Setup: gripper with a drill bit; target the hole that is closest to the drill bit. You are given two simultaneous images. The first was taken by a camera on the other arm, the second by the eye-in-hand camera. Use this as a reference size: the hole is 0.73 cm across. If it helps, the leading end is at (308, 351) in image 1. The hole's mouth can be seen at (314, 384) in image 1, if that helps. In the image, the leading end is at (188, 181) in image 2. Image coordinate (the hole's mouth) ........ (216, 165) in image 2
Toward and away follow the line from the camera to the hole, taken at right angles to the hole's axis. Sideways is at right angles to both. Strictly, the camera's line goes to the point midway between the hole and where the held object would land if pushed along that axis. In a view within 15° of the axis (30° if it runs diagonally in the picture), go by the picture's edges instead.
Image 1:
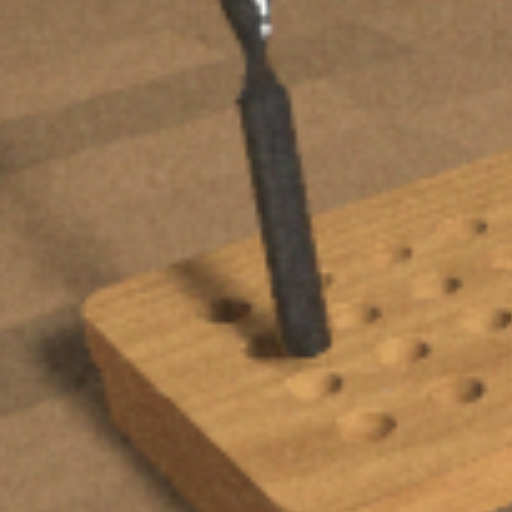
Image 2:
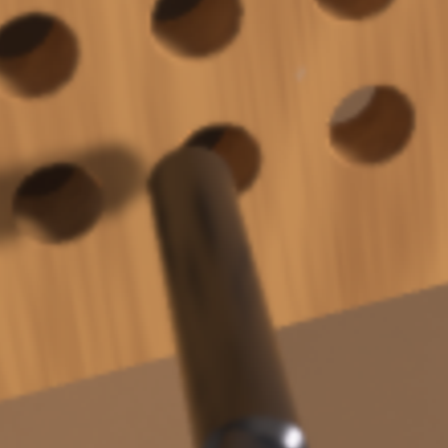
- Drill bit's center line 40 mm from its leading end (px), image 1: (255, 54)
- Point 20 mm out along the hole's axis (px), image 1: (294, 247)
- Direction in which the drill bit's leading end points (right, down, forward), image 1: [0.16, 0.96, 0.22]
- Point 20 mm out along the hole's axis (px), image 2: (305, 303)
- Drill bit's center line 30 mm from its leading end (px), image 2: (242, 414)
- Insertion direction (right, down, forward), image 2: [-0.19, -0.31, 0.93]
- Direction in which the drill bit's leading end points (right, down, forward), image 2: [0.00, -0.29, 0.96]
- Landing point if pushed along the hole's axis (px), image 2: (177, 162)
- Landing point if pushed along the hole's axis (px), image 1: (311, 371)
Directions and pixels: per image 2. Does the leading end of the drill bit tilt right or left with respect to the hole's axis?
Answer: Right
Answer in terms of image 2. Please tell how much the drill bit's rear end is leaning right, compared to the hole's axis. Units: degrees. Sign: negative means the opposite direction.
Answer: -9
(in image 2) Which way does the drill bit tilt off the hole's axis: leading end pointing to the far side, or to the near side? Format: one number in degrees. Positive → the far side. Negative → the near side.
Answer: 7
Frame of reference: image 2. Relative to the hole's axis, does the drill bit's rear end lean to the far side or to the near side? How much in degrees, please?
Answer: Near side, 7°
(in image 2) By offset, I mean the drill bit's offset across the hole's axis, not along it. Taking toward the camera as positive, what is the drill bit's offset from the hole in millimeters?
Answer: 2.2 mm
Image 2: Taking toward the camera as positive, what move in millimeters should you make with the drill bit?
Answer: -2.2 mm
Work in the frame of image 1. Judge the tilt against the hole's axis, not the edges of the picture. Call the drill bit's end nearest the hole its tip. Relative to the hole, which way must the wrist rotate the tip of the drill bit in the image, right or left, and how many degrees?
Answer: Left, 2 degrees
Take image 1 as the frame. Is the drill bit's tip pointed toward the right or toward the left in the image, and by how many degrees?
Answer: Toward the right, 2°
